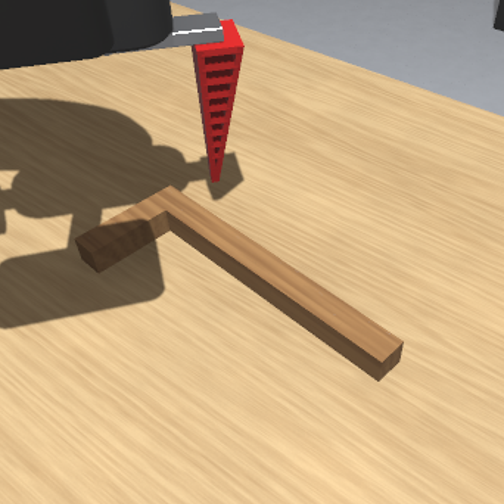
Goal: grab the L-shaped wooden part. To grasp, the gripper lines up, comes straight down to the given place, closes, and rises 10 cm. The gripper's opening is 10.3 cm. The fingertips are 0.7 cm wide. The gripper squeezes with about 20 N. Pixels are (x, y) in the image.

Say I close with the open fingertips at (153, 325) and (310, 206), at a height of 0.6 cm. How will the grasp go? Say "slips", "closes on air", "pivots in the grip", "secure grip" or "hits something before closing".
secure grip
